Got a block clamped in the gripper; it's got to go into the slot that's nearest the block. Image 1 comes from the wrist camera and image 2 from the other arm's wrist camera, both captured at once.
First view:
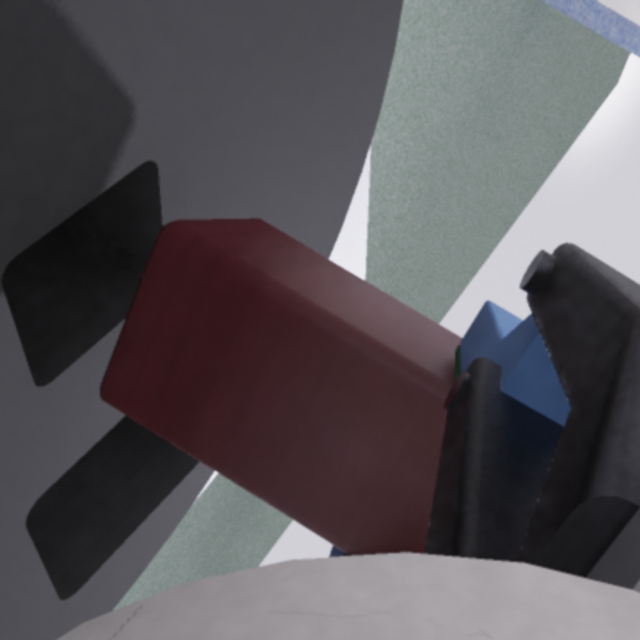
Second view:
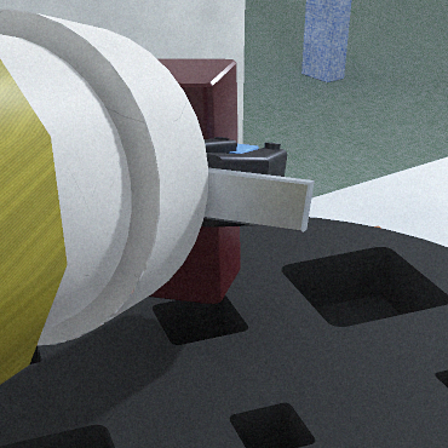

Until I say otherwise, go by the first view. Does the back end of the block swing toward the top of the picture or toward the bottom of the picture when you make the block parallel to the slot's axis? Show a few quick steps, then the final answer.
Tip at (182, 302)
30 mm back along its center line: (341, 399)
If it were straight, that would be at (338, 404)
The difference has a component of 6.4 px toward the top of the picture
At about 6.46 px/mm, that's 6.4 / 6.46 = 1.0 mm
Its back end leans asin(1.0 / 30) = 2° that way, so its tip points toward the bottom of the picture
Answer: down
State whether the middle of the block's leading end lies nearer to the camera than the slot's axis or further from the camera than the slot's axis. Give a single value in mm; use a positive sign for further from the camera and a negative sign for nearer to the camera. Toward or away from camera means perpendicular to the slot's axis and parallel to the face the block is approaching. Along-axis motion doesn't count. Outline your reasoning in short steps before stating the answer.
The first view: tip at (182, 302), slot at (95, 277)
The second view: tip at (193, 282), slot at (199, 317)
Let g be the gap along the axis, d the offset away from the first view's camera, and s the offset downward in the first view
s ≈ -4.2 mm
In the first view it looks 12.4 mm out along the axis: 0.87 g + 0.49 d + 0.01 s = 12.4
In the second view it looks -1.8 mm across the axis (right is positive): 0.68 d + 0.73 s = -1.8
Solving: g = 13.3 mm, d = 1.9 mm
Answer: 1.9
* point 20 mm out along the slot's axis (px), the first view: (198, 345)
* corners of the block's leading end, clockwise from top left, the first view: (162, 222), (258, 220), (198, 363), (95, 396)
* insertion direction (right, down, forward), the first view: [-0.84, -0.54, 0.09]
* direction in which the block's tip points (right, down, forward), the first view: [-0.85, -0.51, 0.10]
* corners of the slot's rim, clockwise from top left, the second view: (149, 305), (222, 291), (251, 329), (172, 346)
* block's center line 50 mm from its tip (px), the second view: (184, 151)
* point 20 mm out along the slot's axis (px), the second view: (197, 271)
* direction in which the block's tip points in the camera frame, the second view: [0.08, 0.79, 0.61]
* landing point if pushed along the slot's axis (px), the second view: (194, 311)
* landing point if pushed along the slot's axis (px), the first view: (115, 258)
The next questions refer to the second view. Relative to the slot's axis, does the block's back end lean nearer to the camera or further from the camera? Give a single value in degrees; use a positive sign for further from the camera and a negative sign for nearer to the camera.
1
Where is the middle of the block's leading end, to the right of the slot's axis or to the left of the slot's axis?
left
